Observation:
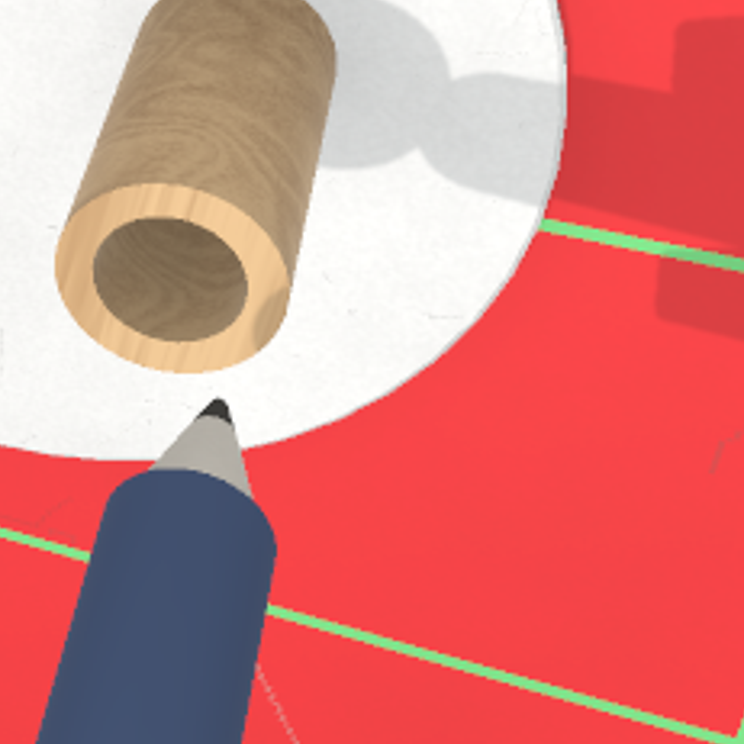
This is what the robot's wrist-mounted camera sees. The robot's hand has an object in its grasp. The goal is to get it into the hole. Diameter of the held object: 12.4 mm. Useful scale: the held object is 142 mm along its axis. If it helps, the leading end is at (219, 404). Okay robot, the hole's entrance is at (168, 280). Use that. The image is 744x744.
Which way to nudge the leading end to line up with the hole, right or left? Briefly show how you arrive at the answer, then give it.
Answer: Leading end at (219, 404), hole at (168, 280)
Gap along the axis ≈ 13.7 mm
Pushed straight in, it lands at (240, 317)
Its miss has a component of 78.6 px right
Scale that way ≈ 12.38 px/mm
Offset = 78.6 / 12.38 = 6.3 mm
=> left
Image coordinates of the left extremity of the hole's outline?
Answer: (93, 259)
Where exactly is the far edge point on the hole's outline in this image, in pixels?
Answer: (154, 338)
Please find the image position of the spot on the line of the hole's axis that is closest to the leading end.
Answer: (144, 364)
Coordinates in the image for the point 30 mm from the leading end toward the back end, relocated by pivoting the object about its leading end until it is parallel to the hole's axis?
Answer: (163, 638)
